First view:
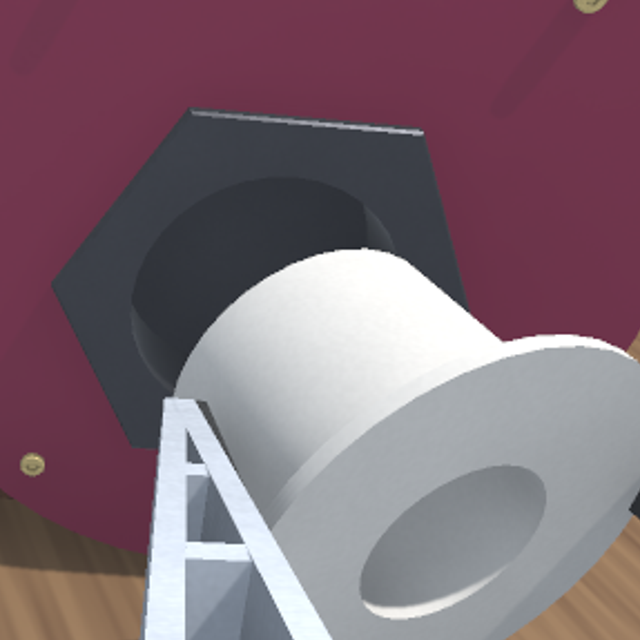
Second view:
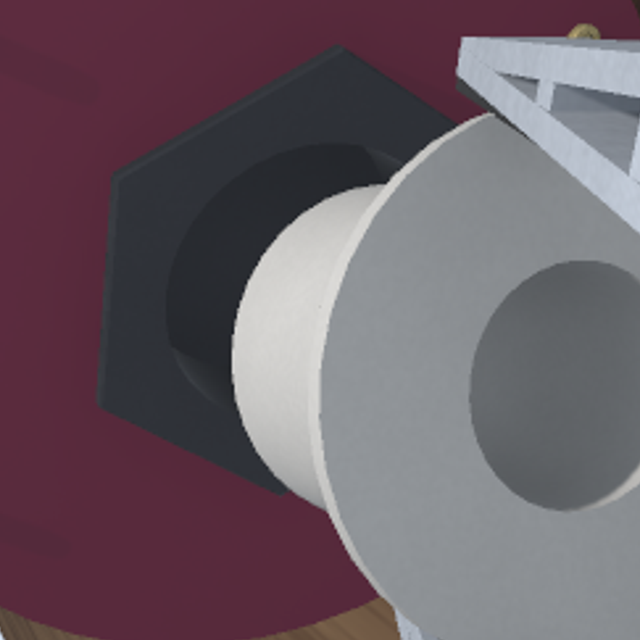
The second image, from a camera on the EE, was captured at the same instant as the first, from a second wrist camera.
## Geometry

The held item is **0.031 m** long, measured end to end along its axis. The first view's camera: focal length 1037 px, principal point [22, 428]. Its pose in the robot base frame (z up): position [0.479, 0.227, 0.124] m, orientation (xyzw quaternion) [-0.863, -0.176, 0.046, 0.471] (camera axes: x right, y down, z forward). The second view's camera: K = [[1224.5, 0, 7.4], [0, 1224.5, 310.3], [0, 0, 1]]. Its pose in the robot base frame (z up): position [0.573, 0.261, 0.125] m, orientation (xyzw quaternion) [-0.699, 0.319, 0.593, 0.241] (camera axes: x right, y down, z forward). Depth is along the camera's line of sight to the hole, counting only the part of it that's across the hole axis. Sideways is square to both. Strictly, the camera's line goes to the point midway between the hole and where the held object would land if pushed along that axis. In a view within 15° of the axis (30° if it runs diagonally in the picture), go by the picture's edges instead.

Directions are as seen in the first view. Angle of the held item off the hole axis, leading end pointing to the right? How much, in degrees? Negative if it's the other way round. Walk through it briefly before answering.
Leading end at [305, 380]
30 mm back along its center line: [445, 537]
If it were straight, that would be at [367, 525]
The difference has a component of 69.4 px to the right
At about 9.67 px/mm, that's 69.4 / 9.67 = 7.2 mm
Its tail end leans asin(7.2 / 30) = 14° that way, so its leading end points to the left
Final answer: -14
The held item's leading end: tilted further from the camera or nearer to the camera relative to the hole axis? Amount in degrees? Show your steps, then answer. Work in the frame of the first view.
Leading end at [305, 380]
30 mm back along its center line: [445, 537]
If it were straight, that would be at [367, 525]
The difference has a component of 49.0 px further from the camera
At about 6.89 px/mm, that's 49.0 / 6.89 = 7.1 mm
Its tail end leans asin(7.1 / 30) = 14° that way, so its leading end points nearer to the camera
Final answer: 14° nearer
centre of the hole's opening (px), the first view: [264, 305]
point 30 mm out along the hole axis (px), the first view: [309, 415]
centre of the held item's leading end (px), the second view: [386, 353]
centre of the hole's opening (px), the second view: [310, 289]
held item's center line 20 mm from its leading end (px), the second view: [498, 372]
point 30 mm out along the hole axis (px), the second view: [421, 392]
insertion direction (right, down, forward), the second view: [-0.18, -0.39, 0.90]
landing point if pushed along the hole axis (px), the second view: [308, 282]
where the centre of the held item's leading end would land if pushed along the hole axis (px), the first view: [272, 303]
